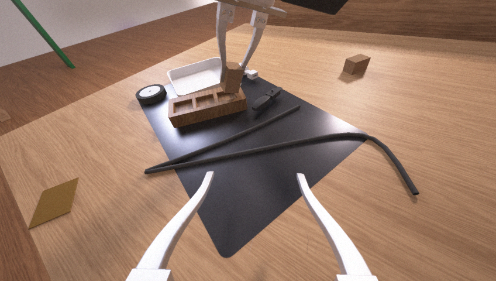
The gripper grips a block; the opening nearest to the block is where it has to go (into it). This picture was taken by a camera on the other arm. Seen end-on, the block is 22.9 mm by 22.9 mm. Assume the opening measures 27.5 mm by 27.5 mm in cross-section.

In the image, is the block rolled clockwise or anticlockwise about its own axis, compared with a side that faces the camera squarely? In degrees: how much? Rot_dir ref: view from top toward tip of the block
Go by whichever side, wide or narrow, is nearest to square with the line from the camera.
Hard to tell from this view: probably between 5 deg anticlockwise and 36 deg anticlockwise. A closer look or another angle would help.
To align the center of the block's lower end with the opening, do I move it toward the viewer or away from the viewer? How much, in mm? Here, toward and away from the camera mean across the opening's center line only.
Unclear from this view: somewhere between 3 mm toward and 10 mm away. I'd look again from closer, or from another side.
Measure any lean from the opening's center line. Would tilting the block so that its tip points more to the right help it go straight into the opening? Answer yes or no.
yes
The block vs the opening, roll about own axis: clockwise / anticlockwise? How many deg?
Hard to tell from this view: probably between 3 deg anticlockwise and 34 deg anticlockwise. I'd look again from closer, or from another side.
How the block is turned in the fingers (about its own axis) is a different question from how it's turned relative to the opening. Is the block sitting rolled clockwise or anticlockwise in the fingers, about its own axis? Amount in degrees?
Can't tell exactly from this view: somewhere between 13 deg clockwise and 18 deg anticlockwise. A closer look or another angle would help.
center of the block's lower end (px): [228, 89]
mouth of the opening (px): [226, 95]
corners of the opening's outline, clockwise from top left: [216, 92], [232, 89], [236, 97], [219, 101]
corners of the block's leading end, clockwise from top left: [219, 85], [232, 85], [238, 92], [224, 93]
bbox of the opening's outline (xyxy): [216, 89, 236, 101]
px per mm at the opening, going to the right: 0.6
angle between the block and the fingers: 0 deg
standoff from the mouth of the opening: 9 mm
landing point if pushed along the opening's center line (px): [230, 94]
